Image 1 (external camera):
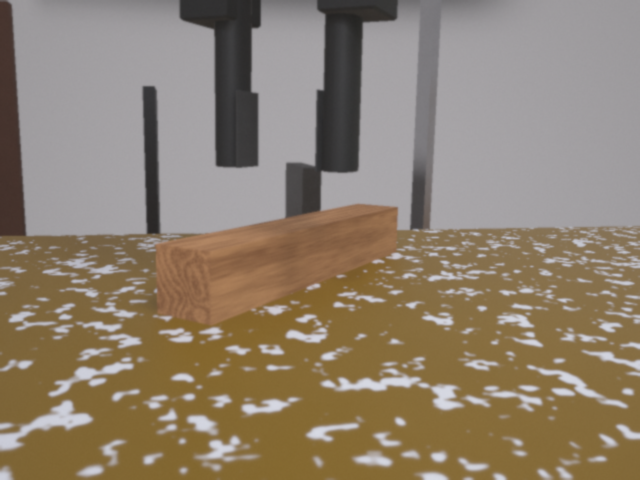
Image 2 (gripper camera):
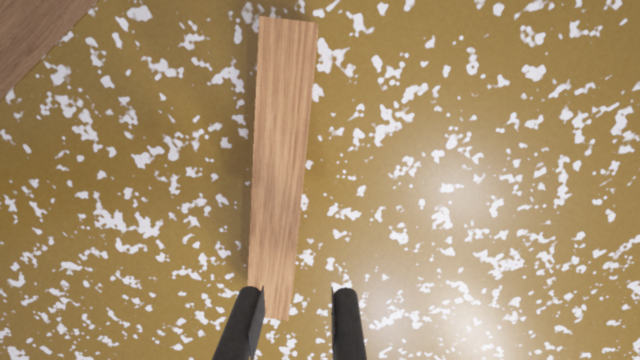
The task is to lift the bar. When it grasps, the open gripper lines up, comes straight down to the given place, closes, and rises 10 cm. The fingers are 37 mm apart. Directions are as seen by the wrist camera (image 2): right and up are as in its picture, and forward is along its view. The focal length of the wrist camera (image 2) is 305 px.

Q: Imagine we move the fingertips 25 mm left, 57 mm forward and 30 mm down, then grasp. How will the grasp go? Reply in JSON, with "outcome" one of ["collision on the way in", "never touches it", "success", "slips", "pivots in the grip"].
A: {"outcome": "success"}

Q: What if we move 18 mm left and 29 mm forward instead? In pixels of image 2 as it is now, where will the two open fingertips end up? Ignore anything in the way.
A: (245, 281) and (302, 282)

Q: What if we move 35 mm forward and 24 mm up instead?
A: (273, 243) and (328, 244)

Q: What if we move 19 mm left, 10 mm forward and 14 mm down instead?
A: (235, 317) and (299, 318)

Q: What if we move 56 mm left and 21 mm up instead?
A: (164, 261) and (230, 262)

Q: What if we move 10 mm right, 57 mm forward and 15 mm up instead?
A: (292, 249) and (342, 249)

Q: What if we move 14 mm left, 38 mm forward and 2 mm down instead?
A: (253, 281) and (308, 281)
